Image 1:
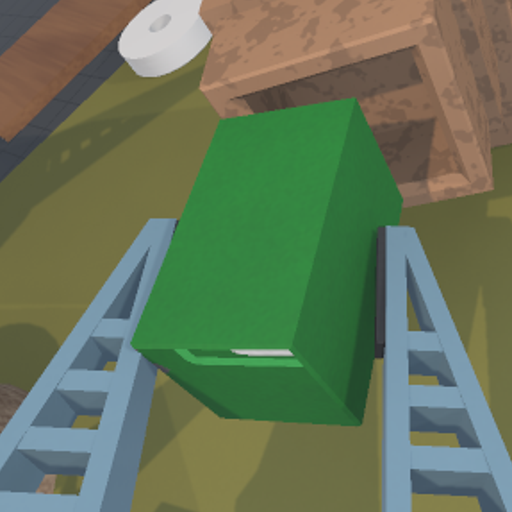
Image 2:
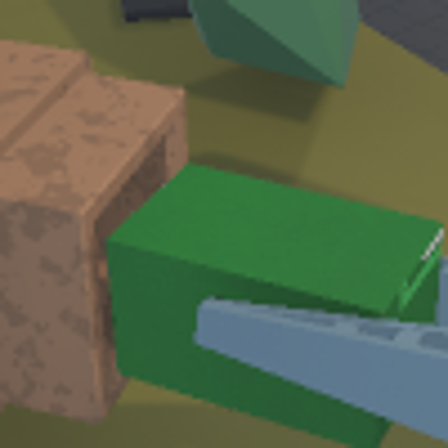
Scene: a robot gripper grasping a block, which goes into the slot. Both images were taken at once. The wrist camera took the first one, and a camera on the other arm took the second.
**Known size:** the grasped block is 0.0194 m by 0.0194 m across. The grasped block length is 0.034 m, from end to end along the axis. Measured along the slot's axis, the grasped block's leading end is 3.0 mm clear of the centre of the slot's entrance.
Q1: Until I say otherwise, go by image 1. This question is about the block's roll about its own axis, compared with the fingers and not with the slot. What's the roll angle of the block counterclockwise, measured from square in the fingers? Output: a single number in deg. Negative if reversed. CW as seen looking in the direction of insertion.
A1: 21.5
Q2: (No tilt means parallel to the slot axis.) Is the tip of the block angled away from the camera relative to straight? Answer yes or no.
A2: no
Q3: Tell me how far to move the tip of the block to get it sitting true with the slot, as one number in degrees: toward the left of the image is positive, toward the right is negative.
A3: 7.0°
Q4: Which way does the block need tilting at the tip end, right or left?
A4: Left
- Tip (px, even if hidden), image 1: [315, 158]
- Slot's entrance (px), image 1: [355, 144]
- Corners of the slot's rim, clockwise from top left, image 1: [241, 105], [410, 56], [459, 179], [313, 210]
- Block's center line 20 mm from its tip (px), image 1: [280, 282]
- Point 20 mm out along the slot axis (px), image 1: [345, 263]
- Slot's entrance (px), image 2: [144, 253]
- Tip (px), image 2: [151, 266]
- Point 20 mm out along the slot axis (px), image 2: [294, 283]
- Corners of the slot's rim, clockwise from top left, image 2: [175, 131], [181, 277], [113, 379], [100, 225]
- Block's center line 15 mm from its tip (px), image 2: [260, 296]
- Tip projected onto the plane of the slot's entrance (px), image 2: [128, 262]
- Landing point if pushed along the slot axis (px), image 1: [317, 142]
